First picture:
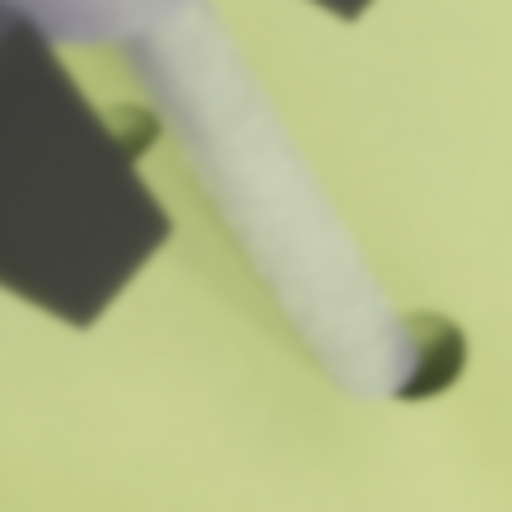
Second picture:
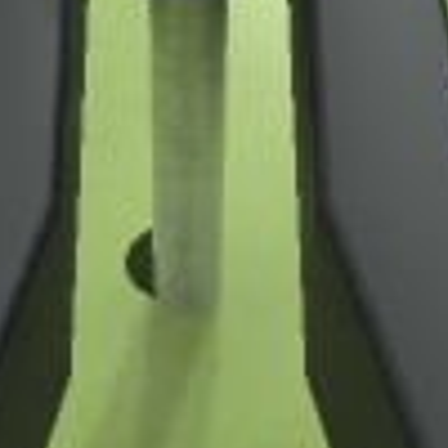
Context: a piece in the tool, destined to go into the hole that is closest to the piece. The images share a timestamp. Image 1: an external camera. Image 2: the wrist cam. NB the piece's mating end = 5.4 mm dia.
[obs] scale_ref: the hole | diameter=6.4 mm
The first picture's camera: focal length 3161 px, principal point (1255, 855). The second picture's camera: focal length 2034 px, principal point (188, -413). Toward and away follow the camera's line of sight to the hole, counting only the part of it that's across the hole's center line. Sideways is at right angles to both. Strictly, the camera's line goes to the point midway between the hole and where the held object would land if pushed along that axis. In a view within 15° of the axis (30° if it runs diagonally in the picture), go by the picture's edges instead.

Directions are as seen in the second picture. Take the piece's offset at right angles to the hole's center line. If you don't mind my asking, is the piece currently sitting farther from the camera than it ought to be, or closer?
closer

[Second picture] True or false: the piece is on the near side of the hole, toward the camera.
True

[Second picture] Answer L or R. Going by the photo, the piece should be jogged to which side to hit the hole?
L

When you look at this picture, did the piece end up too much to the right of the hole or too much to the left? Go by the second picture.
right
